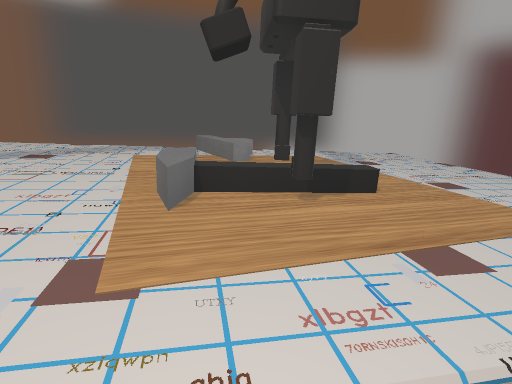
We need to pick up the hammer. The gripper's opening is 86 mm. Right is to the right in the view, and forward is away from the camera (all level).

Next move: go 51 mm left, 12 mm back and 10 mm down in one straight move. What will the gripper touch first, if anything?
Nothing
